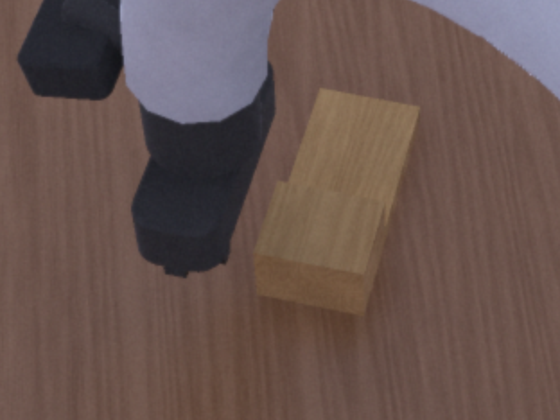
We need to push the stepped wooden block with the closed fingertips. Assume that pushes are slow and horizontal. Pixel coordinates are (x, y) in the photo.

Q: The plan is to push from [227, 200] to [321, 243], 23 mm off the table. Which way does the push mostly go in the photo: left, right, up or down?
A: right

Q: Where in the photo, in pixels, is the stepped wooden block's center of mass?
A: [333, 213]

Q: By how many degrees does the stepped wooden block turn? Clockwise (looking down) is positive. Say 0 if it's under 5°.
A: -25
